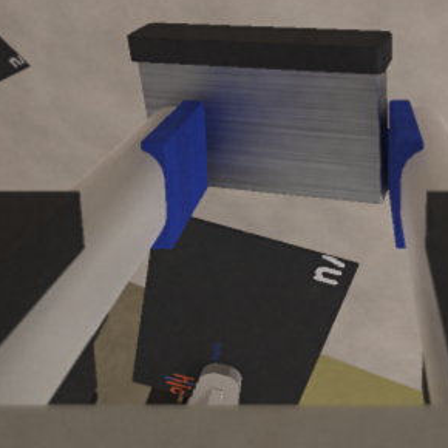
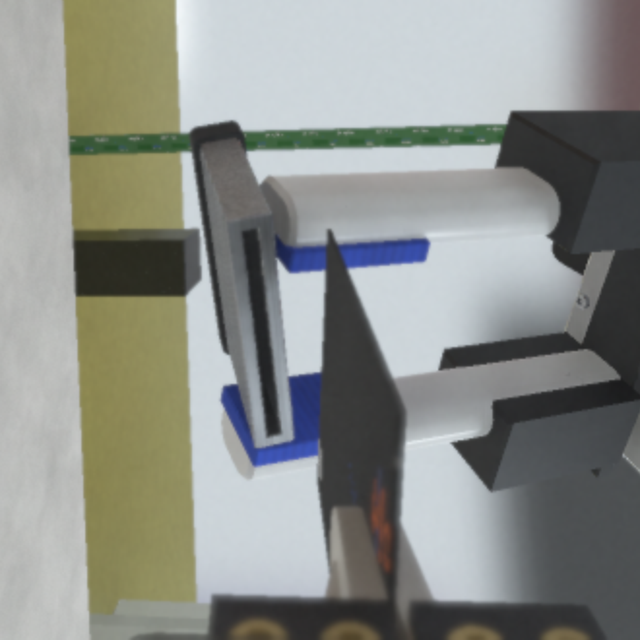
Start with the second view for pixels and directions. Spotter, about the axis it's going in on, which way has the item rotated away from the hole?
Clockwise
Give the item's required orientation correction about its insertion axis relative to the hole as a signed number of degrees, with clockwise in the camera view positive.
-9°
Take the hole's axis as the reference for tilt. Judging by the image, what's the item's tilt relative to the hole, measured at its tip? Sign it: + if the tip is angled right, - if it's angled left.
5°
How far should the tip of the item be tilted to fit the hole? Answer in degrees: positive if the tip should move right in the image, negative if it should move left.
-5°
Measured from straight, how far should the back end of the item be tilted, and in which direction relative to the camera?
22°, away from the camera
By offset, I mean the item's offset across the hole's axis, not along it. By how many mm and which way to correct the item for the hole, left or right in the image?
10.7 mm left
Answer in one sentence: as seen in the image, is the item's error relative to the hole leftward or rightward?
Its error is rightward.
